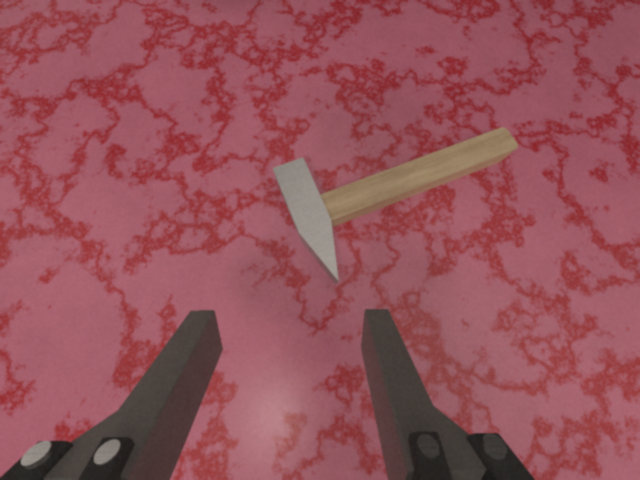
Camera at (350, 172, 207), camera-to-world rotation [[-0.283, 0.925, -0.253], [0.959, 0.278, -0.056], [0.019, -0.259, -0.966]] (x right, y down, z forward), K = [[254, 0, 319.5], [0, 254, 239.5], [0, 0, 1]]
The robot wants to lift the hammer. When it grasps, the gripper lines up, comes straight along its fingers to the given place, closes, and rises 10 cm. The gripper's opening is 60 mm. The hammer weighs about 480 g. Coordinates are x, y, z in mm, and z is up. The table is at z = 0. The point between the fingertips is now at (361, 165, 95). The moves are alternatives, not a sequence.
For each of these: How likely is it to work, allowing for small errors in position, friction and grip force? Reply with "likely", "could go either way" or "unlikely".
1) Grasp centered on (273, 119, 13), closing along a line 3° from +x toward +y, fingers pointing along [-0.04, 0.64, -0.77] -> unlikely
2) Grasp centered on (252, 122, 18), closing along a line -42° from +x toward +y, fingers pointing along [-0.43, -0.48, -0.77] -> likely
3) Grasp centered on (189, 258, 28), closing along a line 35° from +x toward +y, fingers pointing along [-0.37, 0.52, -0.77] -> unlikely
